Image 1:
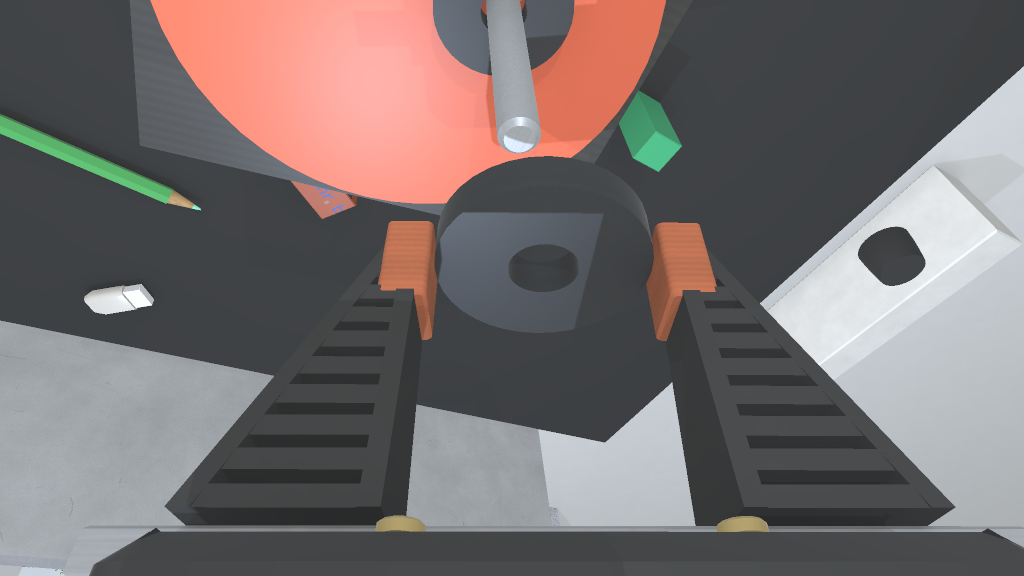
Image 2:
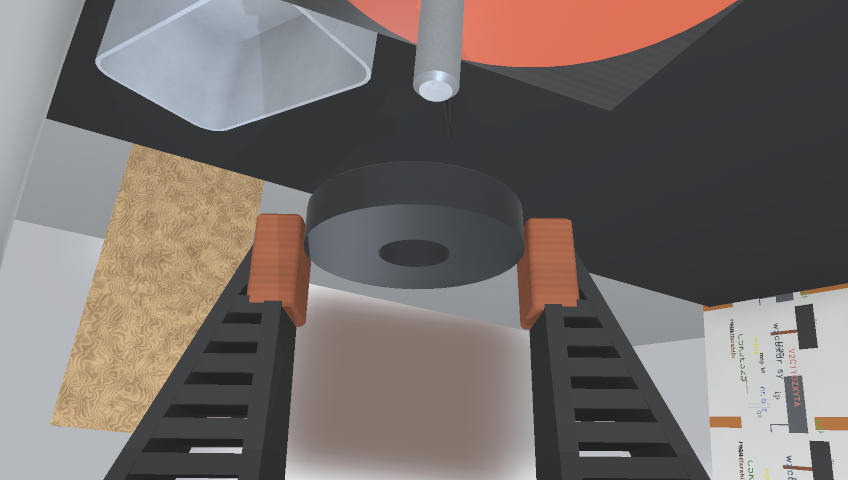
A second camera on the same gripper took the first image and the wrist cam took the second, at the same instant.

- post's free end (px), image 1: [519, 139]
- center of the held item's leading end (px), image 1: [542, 238]
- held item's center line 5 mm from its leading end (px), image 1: [543, 259]
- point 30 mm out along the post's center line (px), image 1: [532, 240]
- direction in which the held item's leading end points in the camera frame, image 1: [0.00, -0.77, 0.64]
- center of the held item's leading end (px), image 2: [414, 215]
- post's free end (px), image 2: [435, 91]
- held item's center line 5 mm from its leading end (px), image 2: [414, 241]
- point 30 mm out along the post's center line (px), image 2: [425, 226]
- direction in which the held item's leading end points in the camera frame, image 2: [0.01, -0.92, 0.40]
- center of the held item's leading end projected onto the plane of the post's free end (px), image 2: [426, 87]
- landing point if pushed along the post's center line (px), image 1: [528, 143]
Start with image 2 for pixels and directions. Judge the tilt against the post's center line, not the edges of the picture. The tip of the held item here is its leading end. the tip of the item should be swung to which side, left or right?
right
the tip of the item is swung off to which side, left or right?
left
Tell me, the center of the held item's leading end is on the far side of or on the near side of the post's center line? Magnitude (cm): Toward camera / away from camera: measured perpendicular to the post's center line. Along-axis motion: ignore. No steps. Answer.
near side, 0.1 cm
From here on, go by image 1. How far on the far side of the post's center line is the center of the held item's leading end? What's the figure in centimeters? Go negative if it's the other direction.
0.1
